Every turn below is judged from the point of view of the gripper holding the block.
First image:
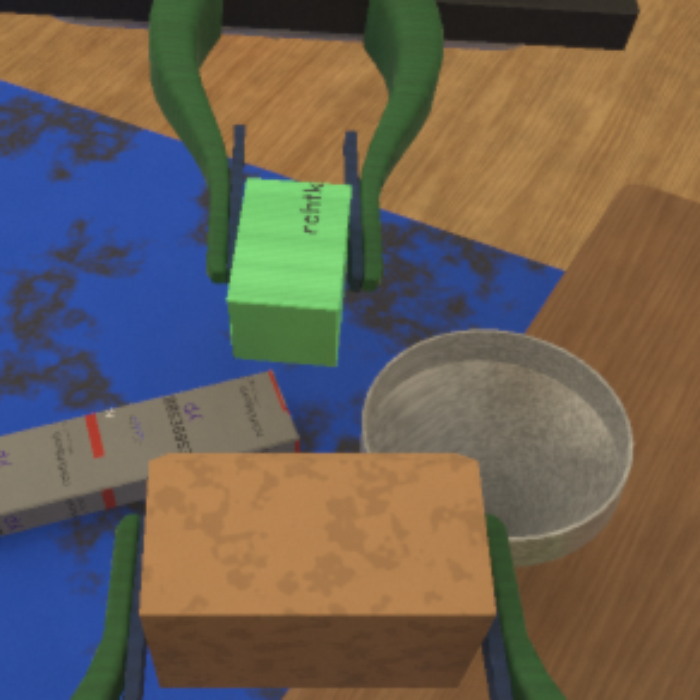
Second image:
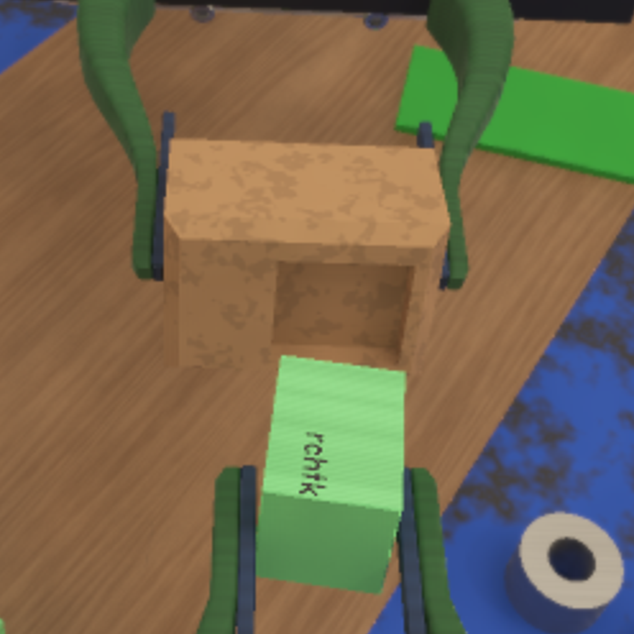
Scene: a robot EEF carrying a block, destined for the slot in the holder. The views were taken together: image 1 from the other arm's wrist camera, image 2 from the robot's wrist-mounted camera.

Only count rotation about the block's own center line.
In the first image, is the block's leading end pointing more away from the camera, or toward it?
toward

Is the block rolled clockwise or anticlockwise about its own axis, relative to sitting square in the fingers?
clockwise
